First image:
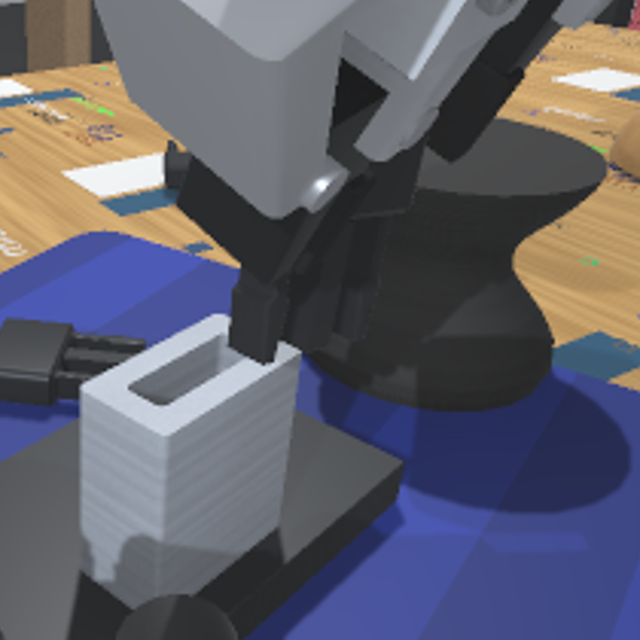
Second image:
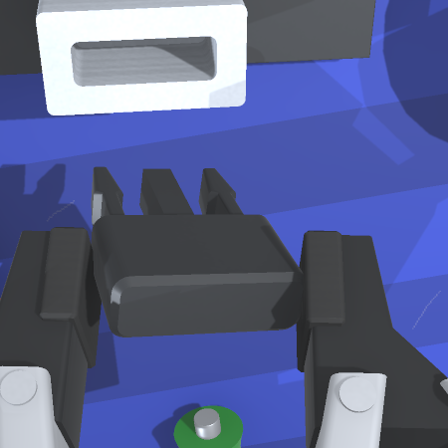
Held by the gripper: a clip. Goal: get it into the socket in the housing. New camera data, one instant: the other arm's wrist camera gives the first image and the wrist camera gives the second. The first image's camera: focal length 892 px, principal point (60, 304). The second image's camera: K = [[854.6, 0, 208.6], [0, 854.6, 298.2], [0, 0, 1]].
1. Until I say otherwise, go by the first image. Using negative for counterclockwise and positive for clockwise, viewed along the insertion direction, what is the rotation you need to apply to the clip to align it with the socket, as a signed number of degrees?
-9°
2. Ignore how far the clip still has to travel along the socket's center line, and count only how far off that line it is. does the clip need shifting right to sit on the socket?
no
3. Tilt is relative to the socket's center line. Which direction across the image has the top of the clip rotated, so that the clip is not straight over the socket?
Right
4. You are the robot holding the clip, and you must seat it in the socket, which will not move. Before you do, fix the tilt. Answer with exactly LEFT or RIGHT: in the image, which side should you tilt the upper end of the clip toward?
LEFT
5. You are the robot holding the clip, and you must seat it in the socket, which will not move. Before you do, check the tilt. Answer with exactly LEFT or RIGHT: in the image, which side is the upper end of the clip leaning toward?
RIGHT
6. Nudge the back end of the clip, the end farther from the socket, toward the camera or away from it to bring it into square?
Toward the camera
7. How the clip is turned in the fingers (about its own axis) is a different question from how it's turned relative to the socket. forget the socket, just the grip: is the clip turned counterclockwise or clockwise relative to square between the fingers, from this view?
clockwise
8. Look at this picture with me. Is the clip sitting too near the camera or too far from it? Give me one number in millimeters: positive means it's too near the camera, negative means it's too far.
+9.6 mm
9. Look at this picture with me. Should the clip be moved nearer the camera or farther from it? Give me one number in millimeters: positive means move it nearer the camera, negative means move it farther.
-9.6 mm
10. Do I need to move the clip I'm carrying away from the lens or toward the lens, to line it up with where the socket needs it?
I need to move it away from the lens.
